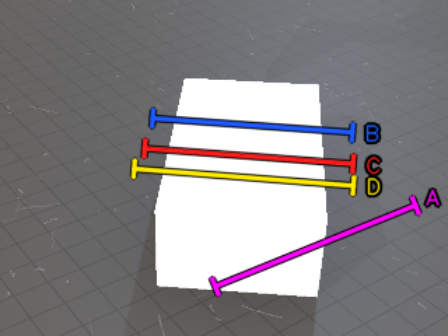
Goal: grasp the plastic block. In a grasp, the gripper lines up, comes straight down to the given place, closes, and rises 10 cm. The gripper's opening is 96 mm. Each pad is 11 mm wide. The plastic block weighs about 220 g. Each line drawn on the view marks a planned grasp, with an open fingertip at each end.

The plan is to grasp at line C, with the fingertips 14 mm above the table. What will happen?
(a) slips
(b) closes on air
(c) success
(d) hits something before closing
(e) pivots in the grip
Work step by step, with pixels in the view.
Open fingertips: (144, 148) and (353, 163)
Way in: clear.
The fingers overlap it by 24 mm from their tips.
Width at the pads: 62 mm
Once gripped, the pads press on it head-on.
Weight: about 220 g
Center of mass: (244, 176), 24 mm horizontally from the middle of where it's gripped
The pads can hold that.
Answer: c
